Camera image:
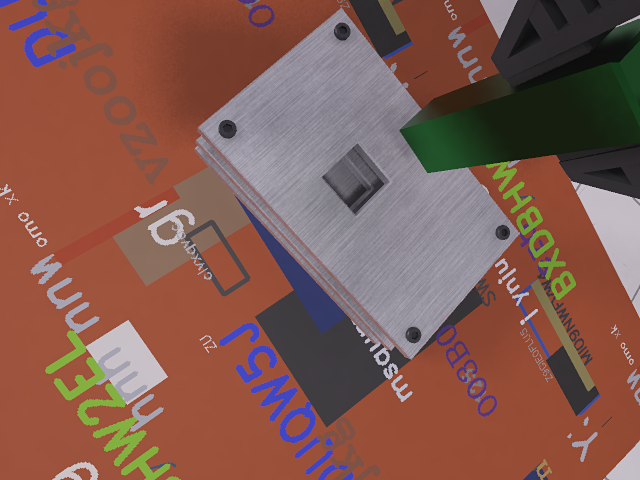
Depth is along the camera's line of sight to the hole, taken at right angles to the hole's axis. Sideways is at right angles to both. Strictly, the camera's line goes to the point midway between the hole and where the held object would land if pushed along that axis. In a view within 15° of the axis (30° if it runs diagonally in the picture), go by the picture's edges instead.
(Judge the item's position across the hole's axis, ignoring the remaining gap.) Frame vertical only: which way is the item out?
Toward the top
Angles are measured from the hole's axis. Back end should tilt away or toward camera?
toward
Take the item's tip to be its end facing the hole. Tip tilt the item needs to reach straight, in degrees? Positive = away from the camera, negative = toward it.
+3°
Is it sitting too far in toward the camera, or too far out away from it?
Too far out away from it
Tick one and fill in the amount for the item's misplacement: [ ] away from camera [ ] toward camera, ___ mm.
Away from camera, 13.6 mm
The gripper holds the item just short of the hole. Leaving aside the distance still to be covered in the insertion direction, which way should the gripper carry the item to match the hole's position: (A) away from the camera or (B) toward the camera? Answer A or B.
B
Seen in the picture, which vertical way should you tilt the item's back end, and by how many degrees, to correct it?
Up, 7°
